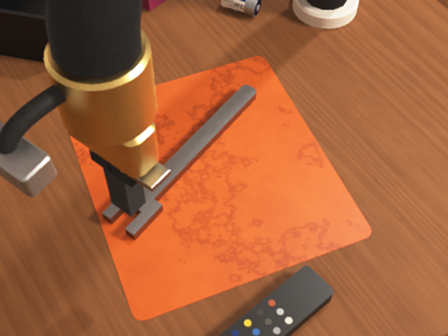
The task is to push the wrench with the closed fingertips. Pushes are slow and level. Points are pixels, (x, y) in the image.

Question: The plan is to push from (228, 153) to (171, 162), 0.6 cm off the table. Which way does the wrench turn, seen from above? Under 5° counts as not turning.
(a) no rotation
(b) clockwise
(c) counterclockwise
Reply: a
